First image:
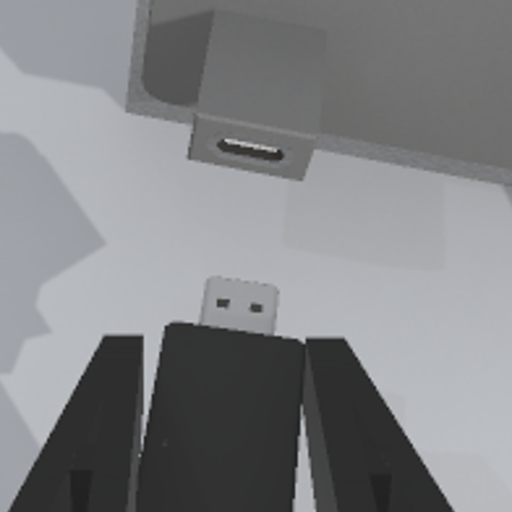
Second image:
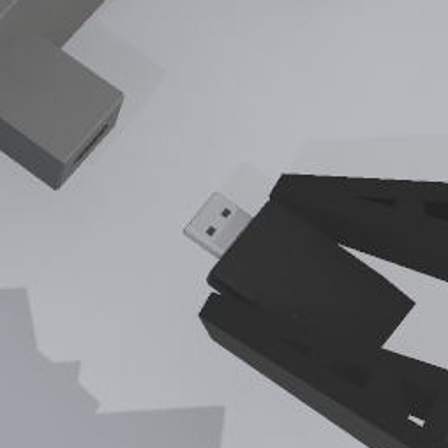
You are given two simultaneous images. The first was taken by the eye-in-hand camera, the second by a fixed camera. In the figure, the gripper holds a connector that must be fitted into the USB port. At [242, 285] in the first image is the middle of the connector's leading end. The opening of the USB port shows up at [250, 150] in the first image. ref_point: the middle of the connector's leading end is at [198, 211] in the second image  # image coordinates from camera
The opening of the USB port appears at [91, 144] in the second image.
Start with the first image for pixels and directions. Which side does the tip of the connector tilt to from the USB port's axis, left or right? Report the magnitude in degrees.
0 deg

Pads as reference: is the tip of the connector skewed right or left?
right

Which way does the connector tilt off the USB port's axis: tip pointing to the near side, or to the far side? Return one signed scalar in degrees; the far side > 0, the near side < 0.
0

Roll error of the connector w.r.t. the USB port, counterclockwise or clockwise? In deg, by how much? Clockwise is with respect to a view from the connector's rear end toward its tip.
6 deg counterclockwise
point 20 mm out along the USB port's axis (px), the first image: [231, 289]
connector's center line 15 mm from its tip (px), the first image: [225, 411]
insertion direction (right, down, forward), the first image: [0.16, -0.75, 0.64]
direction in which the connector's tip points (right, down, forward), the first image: [0.16, -0.75, 0.64]
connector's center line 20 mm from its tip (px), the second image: [310, 292]
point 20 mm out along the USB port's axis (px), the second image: [197, 220]
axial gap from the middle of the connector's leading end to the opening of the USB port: 19 mm
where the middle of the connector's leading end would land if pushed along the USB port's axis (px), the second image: [95, 138]
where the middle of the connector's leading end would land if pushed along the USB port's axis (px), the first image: [259, 151]

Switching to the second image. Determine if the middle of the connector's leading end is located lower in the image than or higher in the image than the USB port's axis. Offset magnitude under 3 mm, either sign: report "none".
none

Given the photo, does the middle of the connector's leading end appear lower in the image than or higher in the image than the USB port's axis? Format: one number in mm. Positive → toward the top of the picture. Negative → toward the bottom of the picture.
1
